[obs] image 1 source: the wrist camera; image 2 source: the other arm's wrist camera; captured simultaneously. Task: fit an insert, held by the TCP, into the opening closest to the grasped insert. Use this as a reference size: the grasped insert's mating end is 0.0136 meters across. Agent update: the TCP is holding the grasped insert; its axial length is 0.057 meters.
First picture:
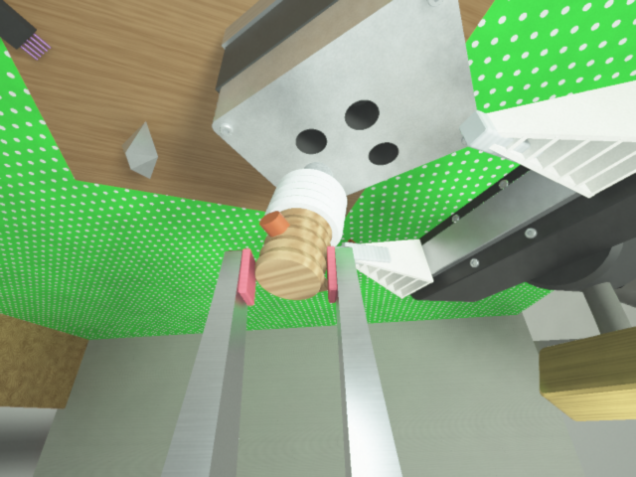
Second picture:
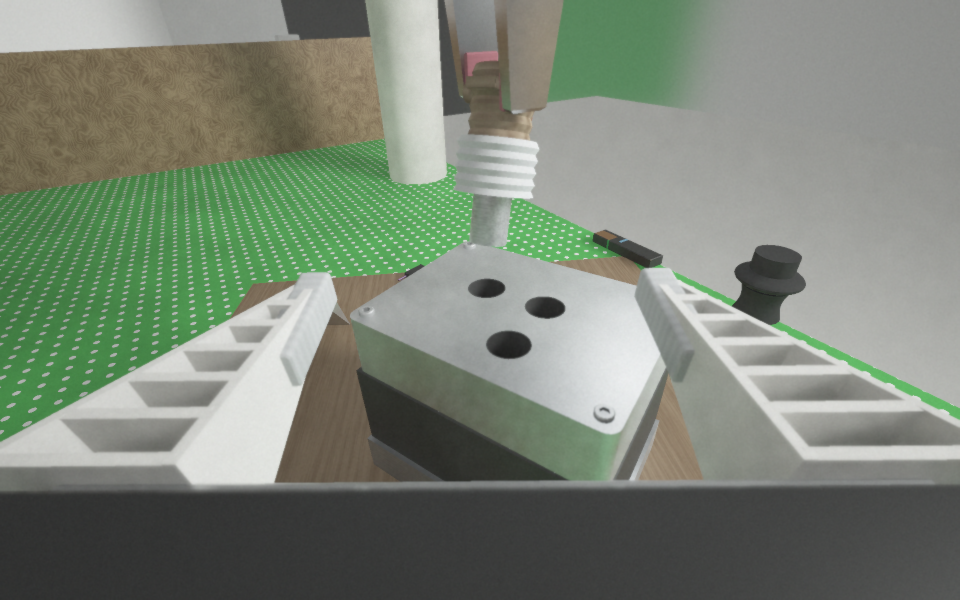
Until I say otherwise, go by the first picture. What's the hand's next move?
Tilt the insert's tail end 10.6° right and 13.2° to the far side, pivoting on its leading end. Move the insert 2 mm left. Then push it straight in.
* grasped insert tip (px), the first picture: [317, 175]
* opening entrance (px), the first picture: [311, 142]
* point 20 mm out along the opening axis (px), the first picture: [312, 174]
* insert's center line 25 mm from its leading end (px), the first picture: [307, 212]
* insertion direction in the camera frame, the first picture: [-0.02, -0.86, 0.51]
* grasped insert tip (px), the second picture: [487, 243]
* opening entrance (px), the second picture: [486, 288]
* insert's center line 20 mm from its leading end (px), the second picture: [493, 186]
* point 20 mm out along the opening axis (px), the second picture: [485, 241]
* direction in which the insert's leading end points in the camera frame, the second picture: [-0.10, 0.95, 0.30]
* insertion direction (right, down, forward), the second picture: [0.03, 0.84, 0.54]
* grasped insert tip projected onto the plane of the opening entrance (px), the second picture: [488, 291]
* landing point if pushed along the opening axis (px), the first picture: [316, 142]

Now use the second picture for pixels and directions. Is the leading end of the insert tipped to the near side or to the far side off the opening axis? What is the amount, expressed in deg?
near side, 15.4°

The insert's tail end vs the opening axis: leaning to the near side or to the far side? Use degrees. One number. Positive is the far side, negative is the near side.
15.4
